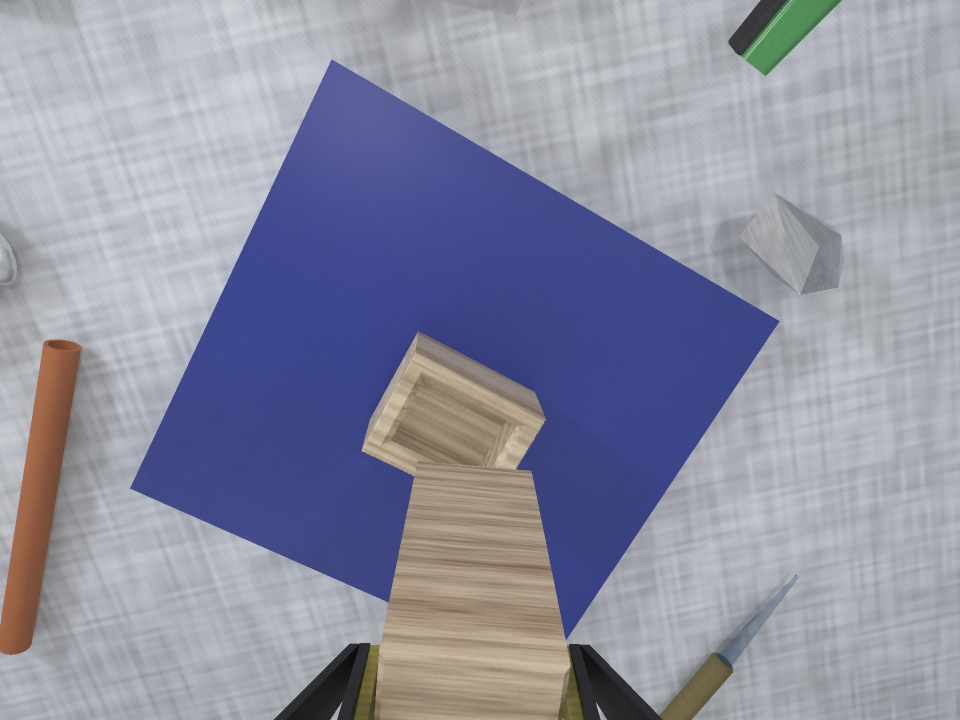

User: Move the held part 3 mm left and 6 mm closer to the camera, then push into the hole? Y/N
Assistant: No. Swing the held part's back end 3° right, pivoting on its tip. Turn it 23° clockwise, as seen from its back end. Then make that move, and push it straight in.

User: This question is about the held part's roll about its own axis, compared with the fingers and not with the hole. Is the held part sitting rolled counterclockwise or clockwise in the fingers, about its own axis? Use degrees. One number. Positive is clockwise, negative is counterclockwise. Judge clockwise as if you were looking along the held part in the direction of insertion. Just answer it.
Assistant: 5

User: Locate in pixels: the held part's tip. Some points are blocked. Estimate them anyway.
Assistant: (470, 499)

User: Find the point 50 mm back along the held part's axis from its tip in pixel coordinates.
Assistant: (469, 623)

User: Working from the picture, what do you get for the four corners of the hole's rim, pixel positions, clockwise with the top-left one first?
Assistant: (424, 381), (517, 428), (481, 487), (390, 443)

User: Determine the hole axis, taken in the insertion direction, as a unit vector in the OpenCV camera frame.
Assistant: [-0.05, -0.27, 0.96]

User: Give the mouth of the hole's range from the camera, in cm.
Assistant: 19.8 cm

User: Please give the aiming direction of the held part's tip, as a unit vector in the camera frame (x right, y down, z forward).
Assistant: [-0.01, -0.24, 0.97]

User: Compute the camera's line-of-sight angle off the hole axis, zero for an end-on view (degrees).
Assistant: 22°

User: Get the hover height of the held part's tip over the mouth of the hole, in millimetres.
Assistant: 28 mm

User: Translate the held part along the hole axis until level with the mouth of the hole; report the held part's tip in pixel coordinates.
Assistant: (466, 453)
